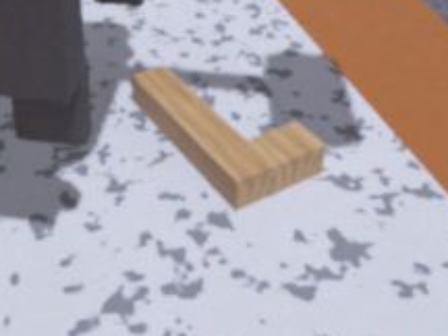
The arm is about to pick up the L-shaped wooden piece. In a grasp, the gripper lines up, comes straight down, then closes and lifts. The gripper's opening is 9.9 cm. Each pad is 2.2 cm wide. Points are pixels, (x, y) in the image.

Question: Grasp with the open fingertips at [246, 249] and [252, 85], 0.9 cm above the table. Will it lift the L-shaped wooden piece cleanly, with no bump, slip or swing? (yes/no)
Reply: yes
